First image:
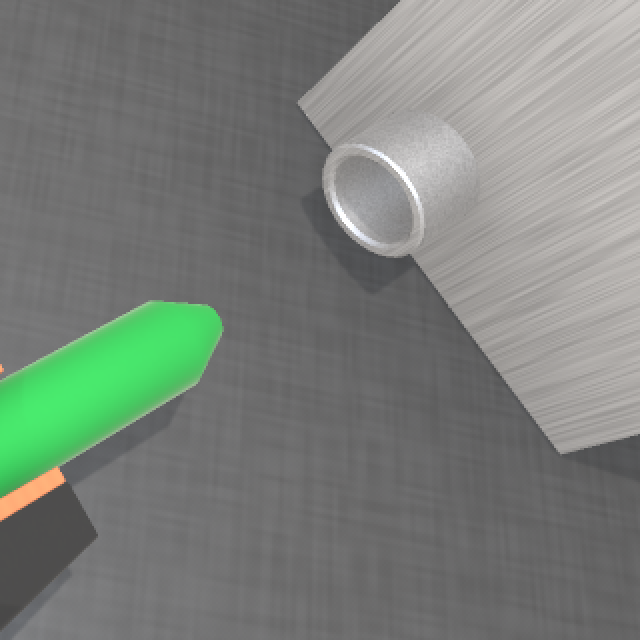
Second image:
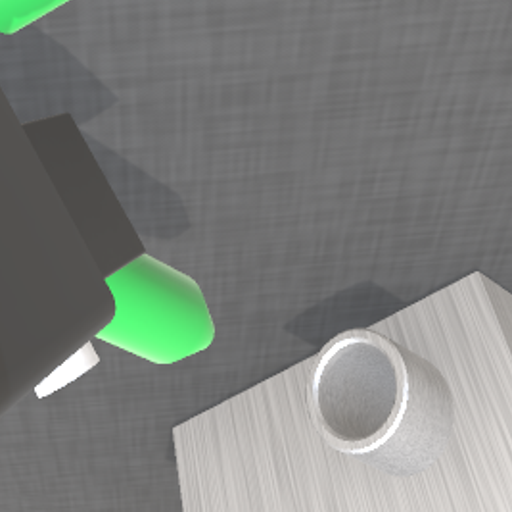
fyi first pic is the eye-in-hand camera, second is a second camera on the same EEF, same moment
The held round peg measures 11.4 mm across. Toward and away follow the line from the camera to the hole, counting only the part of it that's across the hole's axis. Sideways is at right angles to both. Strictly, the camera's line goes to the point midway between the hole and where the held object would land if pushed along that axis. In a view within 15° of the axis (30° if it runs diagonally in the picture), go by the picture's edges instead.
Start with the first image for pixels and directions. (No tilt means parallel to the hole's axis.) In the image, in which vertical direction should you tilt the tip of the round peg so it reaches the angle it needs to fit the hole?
Up
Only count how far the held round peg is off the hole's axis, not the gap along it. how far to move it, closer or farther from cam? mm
farther, 2.4 mm
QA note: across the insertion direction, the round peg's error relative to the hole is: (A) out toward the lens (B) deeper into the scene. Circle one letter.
A
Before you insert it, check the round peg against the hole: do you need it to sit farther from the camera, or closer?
Farther
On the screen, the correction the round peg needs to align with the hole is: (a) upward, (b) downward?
(a) upward
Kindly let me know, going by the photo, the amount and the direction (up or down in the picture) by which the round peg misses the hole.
Down, 1.6 mm
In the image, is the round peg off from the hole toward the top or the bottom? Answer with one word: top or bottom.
bottom
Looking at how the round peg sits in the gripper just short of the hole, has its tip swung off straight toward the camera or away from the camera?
Its tip has swung 4° away from the camera.
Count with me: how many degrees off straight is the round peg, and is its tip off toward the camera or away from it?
4 degrees, away from the camera.
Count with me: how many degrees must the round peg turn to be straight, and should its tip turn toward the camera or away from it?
4 degrees, toward the camera.
